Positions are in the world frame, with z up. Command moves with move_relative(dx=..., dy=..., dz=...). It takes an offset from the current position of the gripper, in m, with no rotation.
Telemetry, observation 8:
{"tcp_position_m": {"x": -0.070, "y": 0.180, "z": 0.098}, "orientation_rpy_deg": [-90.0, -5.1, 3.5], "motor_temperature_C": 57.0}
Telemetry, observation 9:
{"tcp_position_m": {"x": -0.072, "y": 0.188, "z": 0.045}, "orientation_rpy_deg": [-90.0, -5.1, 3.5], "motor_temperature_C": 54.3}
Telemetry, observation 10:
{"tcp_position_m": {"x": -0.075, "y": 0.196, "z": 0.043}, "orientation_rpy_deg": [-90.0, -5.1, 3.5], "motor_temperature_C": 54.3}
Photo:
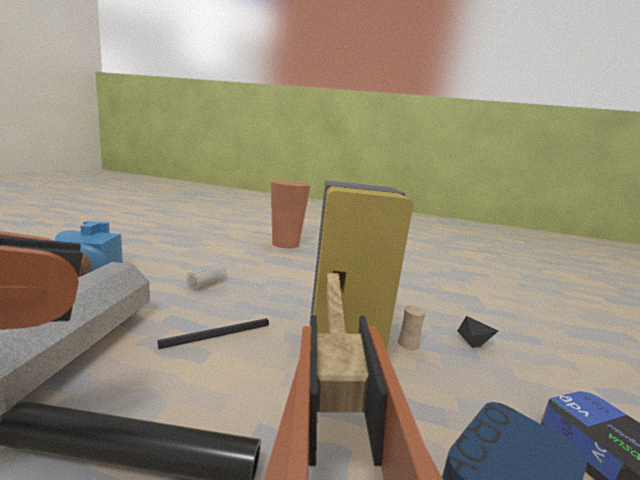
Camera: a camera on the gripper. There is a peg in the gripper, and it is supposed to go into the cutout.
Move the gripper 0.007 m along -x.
move_relative(dx=-0.007, dy=0.000, dz=0.000)

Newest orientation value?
[-90.0, -5.1, 3.5]

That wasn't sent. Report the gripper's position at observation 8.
{"x": -0.070, "y": 0.180, "z": 0.098}
